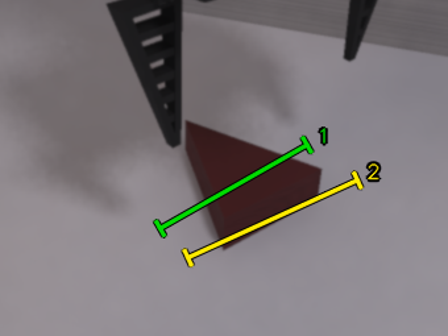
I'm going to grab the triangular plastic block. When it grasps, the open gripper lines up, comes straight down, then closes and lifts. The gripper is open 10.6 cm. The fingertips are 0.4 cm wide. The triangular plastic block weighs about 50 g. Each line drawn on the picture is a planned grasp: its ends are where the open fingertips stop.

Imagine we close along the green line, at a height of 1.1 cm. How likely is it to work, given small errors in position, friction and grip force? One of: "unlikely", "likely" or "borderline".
likely
